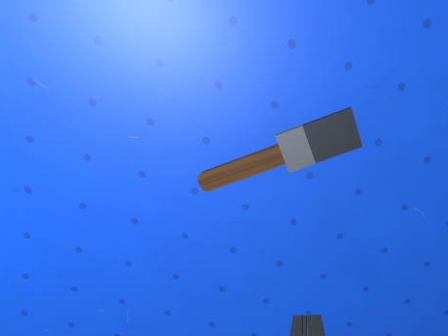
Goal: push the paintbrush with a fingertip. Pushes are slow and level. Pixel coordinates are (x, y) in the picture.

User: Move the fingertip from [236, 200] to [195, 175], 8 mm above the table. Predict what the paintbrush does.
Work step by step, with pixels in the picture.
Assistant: In the picture, it goes mostly left.
The center of mass is at [286, 152].
The push's line passes below the center of mass.
Pushing left, below the center of mass, turns it clockwise.
Answer: It slides, and turns clockwise by about 10° (seen from above).
